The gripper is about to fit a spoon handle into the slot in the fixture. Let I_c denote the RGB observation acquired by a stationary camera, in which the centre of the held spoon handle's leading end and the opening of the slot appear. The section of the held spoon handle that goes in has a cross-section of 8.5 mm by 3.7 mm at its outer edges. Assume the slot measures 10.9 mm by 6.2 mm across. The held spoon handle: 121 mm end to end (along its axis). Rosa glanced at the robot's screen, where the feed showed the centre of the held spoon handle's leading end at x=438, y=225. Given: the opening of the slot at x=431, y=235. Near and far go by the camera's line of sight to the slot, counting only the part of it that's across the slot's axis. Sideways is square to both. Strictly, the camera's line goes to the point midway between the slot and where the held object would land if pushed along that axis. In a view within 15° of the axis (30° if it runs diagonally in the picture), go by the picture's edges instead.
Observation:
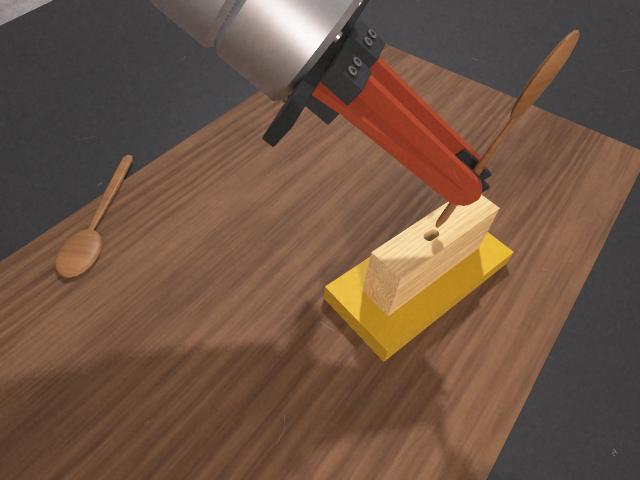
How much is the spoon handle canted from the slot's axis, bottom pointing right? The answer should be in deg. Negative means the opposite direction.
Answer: -10
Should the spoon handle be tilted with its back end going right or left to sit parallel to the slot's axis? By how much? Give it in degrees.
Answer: left, 10°
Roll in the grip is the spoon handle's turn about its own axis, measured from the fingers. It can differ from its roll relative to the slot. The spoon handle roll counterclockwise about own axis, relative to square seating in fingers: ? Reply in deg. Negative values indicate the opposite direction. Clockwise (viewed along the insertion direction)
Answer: -26
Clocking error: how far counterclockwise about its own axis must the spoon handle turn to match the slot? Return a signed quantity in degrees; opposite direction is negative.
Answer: -6
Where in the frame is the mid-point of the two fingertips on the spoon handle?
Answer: x=475, y=189
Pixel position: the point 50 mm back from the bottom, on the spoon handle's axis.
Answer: x=481, y=163
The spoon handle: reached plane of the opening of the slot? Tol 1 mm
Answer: no
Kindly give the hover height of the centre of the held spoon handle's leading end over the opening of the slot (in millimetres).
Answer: 8.1 mm
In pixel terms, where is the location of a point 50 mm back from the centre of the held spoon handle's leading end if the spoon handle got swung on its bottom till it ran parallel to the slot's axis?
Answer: x=464, y=159
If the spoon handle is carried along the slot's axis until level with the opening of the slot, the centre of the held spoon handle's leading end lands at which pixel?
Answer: x=435, y=234
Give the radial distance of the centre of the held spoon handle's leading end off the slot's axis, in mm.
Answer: 2.5 mm
